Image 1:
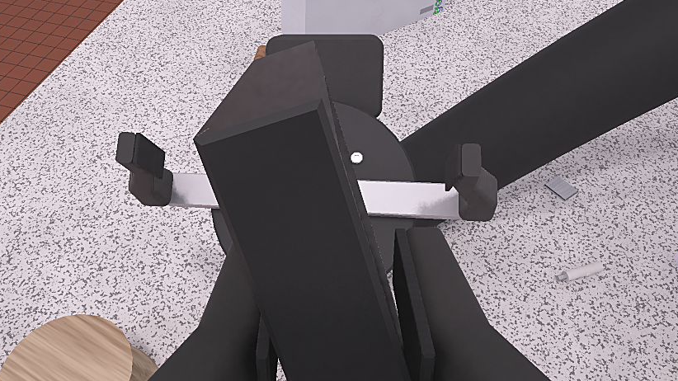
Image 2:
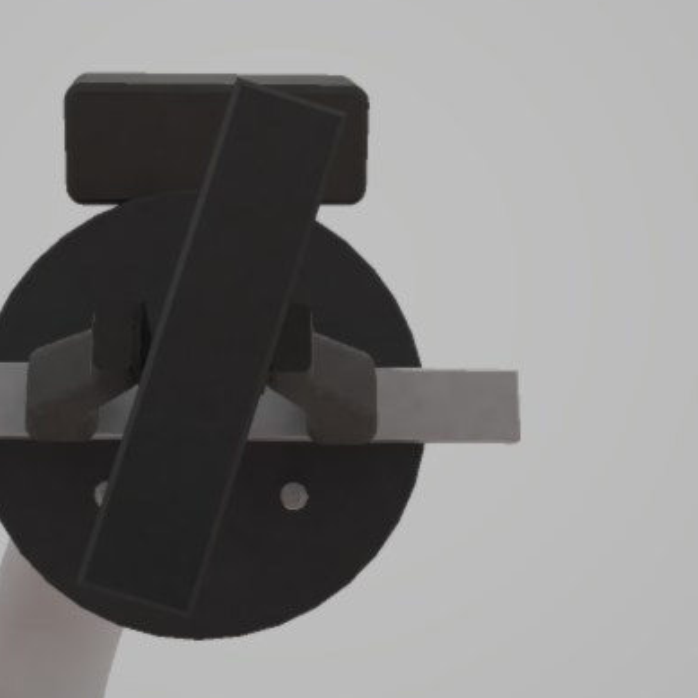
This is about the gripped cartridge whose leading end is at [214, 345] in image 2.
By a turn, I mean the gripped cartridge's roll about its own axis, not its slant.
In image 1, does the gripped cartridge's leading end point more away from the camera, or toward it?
Away
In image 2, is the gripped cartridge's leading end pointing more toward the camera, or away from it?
Toward
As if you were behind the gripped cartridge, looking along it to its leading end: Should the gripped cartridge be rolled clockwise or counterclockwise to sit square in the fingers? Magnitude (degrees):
Clockwise, 17°
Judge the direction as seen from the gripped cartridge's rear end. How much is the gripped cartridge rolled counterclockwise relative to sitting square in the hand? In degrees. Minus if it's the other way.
17
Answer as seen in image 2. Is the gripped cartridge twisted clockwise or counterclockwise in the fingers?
Clockwise
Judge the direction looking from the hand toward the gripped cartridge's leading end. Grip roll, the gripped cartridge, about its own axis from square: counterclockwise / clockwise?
Counterclockwise
